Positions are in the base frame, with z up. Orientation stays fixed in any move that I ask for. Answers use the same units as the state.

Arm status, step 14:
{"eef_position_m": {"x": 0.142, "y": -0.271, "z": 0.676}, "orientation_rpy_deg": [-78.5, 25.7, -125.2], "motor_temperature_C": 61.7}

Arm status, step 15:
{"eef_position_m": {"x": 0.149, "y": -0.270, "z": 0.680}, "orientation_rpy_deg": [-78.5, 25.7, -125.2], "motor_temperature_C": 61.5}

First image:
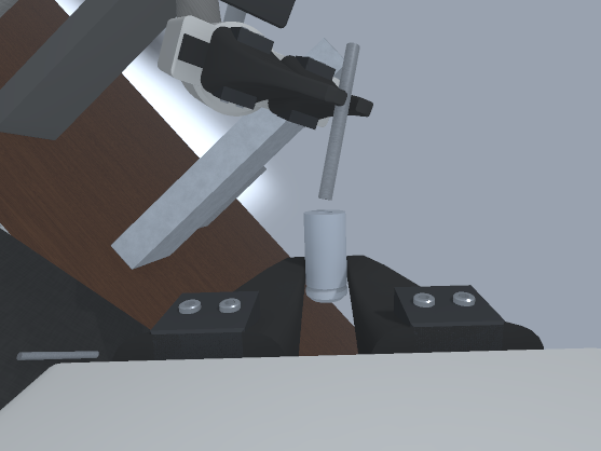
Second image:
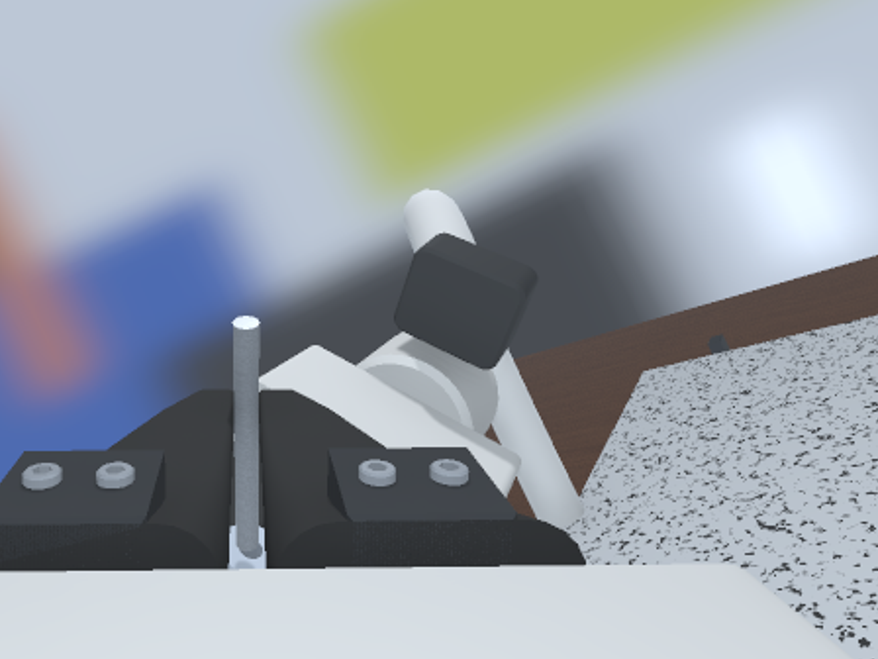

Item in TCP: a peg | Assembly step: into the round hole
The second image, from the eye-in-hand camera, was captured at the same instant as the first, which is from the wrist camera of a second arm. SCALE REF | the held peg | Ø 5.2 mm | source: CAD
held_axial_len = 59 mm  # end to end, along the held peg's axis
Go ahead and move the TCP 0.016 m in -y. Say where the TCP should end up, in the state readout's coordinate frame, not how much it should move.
{"x": 0.149, "y": -0.286, "z": 0.680}
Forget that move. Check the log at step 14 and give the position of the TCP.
{"x": 0.142, "y": -0.271, "z": 0.676}
